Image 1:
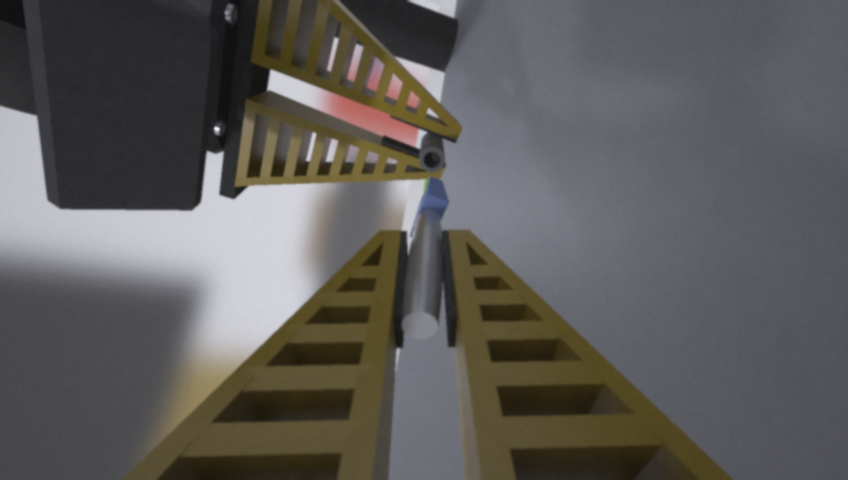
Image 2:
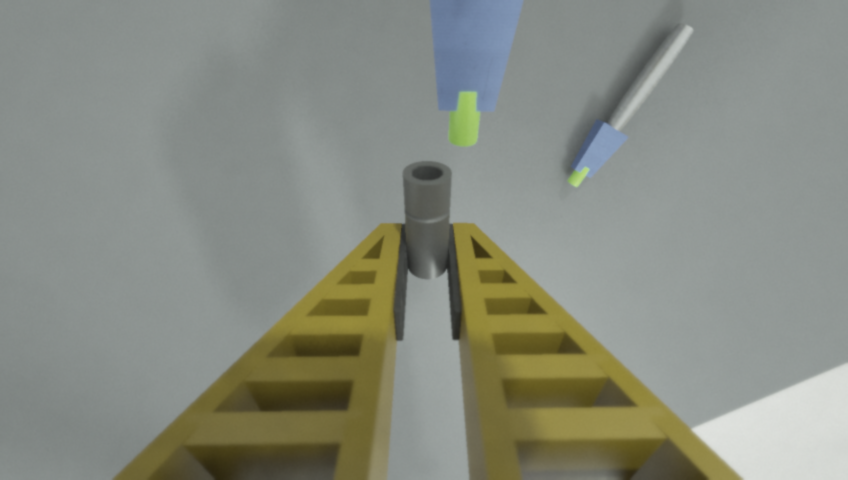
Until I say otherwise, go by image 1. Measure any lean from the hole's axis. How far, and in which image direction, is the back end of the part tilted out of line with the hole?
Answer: 2° to the left

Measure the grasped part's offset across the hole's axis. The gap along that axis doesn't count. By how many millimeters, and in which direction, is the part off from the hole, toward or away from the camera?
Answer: 7 mm away from the camera

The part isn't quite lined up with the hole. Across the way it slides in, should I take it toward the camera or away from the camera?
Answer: toward
